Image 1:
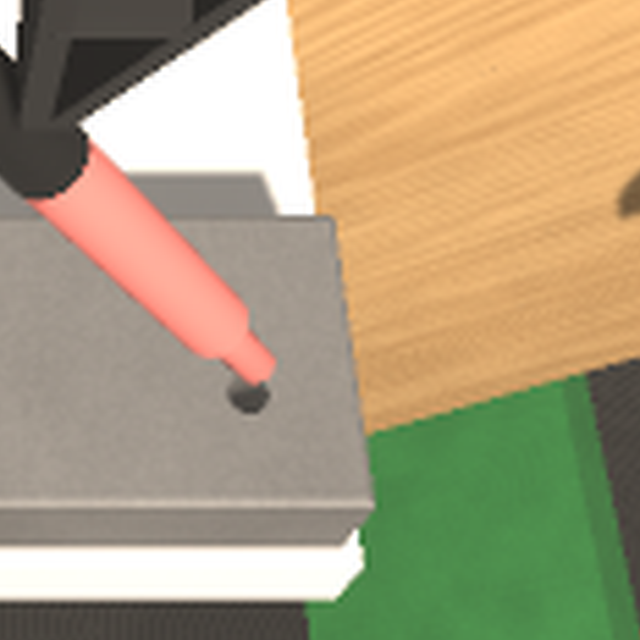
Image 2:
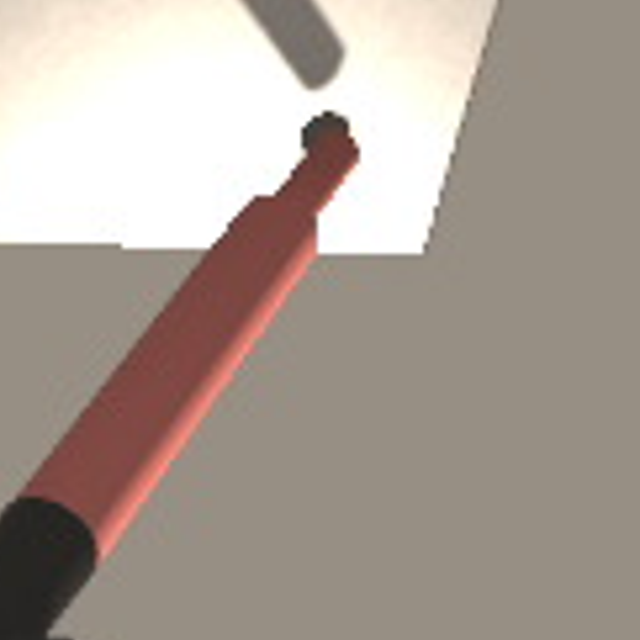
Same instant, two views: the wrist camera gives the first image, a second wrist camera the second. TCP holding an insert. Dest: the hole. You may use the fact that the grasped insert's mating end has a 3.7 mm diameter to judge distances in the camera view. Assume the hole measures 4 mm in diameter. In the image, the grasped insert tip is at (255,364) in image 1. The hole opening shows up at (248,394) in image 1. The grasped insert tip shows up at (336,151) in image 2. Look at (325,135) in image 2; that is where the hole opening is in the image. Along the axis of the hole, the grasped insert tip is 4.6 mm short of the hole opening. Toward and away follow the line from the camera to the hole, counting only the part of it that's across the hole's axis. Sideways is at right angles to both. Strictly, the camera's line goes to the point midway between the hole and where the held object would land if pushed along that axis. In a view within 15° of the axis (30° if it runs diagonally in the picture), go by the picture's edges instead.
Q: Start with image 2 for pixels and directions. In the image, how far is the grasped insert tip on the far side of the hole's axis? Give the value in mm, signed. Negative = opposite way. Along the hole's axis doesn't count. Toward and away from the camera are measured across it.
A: -1
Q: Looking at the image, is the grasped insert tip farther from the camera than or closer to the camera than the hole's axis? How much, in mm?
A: 1 mm closer
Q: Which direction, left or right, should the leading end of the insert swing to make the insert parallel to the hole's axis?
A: left
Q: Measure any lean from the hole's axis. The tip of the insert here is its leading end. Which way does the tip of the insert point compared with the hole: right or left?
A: Right
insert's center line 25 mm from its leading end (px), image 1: (162,272)
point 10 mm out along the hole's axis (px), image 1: (269,353)
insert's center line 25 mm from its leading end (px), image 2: (206,328)
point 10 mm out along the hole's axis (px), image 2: (345,203)
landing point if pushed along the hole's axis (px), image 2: (327,121)
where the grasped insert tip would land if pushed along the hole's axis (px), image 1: (246,382)
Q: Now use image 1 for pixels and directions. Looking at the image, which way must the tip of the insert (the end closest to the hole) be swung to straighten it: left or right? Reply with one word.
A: left
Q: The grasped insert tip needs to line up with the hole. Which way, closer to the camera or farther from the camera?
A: closer
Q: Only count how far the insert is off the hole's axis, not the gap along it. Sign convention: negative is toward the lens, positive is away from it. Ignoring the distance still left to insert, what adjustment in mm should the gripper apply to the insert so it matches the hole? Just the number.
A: -1
